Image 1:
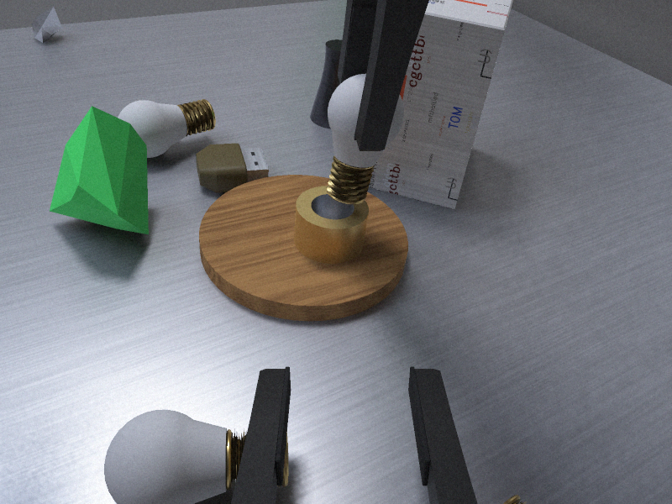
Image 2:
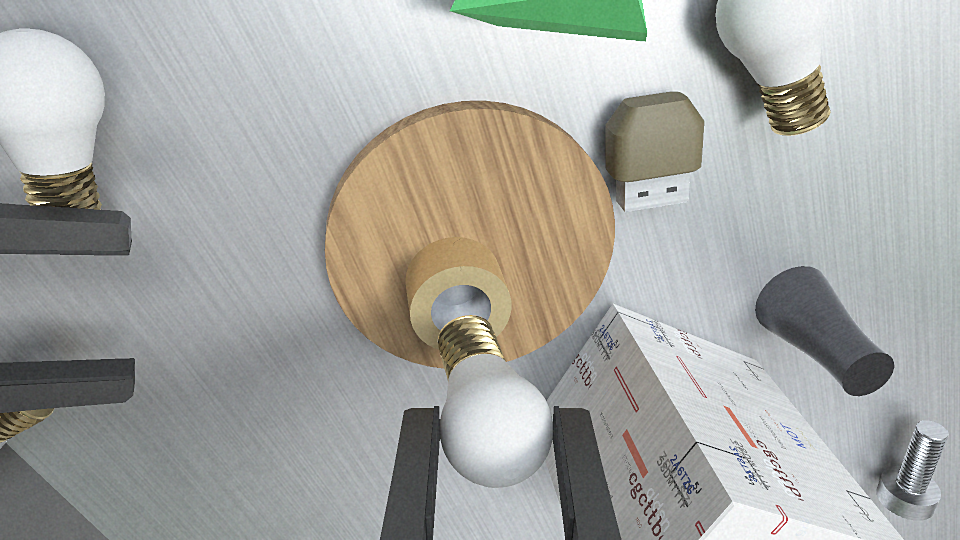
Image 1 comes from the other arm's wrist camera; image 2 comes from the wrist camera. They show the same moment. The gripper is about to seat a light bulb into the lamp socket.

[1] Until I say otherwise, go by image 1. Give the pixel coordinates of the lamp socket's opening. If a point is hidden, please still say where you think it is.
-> (332, 206)
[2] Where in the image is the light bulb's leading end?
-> (345, 194)
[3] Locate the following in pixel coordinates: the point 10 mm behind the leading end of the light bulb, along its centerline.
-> (352, 168)
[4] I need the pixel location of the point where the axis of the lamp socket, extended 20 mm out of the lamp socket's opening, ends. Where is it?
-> (338, 155)
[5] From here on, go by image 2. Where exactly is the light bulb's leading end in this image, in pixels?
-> (464, 335)
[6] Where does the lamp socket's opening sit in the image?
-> (461, 310)
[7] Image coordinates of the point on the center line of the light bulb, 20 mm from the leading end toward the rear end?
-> (485, 396)
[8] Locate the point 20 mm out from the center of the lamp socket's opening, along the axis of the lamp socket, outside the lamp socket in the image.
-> (474, 360)
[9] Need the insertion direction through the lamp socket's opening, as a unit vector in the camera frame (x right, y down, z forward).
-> [-0.16, -0.49, 0.85]
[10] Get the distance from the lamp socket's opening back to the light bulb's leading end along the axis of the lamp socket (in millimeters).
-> 4.6
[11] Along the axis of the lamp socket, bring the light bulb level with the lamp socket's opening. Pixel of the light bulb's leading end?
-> (462, 325)
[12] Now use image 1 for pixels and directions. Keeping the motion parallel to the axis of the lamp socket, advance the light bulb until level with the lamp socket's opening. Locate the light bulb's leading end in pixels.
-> (344, 205)
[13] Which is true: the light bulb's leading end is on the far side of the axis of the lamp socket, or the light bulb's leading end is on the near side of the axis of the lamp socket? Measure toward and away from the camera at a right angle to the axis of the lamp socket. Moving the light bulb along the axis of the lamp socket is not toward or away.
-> Far side
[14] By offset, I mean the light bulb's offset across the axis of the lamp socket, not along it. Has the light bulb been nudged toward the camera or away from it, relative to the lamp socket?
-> Away from it
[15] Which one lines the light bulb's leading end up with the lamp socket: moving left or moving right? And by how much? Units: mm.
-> 4.0 mm left
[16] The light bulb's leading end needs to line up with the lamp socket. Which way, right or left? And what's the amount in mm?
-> 4.0 mm left
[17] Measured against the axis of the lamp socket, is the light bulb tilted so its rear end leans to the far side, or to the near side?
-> Far side
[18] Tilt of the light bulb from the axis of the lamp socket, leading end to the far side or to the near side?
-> Near side
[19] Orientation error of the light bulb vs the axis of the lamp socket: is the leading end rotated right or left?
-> Left
